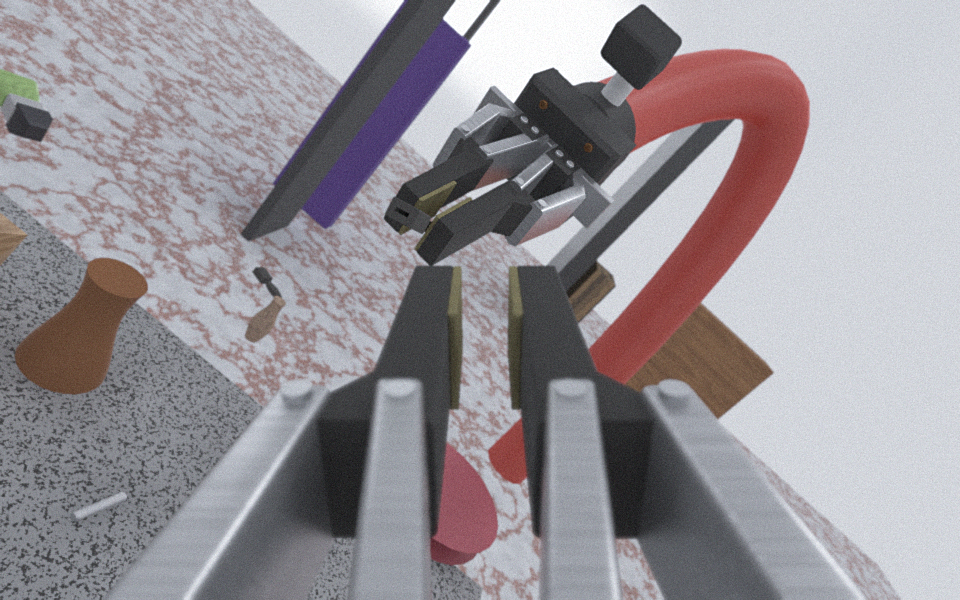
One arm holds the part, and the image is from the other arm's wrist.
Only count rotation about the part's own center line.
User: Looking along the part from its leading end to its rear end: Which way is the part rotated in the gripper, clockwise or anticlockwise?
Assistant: Anticlockwise

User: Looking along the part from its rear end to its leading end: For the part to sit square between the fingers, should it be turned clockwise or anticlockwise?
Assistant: Anticlockwise
